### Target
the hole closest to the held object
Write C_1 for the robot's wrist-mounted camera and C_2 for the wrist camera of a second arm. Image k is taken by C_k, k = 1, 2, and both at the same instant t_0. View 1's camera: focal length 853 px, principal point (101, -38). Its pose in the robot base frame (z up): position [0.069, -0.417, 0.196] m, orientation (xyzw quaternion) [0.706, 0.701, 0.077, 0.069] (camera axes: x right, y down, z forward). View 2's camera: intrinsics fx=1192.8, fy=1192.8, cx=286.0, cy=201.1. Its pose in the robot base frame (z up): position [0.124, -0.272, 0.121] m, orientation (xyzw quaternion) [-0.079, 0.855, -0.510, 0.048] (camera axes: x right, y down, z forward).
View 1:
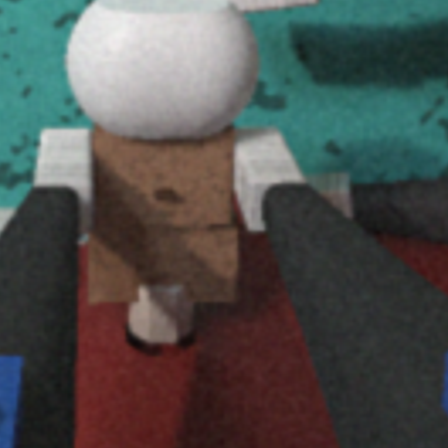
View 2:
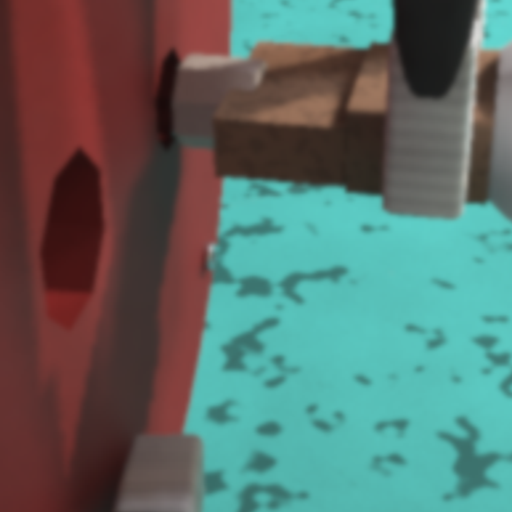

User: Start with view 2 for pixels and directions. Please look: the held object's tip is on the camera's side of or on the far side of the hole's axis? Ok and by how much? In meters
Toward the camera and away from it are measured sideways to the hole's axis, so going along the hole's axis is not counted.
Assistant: 0.0000 m
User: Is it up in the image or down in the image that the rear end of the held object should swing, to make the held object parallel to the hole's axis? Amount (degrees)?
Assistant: 0°
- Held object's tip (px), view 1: (160, 324)
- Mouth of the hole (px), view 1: (160, 333)
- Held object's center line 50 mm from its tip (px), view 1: (162, 54)
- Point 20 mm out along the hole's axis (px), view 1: (161, 230)
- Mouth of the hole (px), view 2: (170, 99)
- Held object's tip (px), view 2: (184, 100)
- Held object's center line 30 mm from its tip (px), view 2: (422, 118)
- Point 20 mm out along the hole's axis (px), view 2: (326, 111)
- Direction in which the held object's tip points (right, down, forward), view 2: [-0.98, -0.09, 0.16]
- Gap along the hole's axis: 0.0019 m
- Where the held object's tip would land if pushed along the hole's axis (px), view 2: (170, 99)
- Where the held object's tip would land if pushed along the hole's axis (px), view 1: (160, 333)
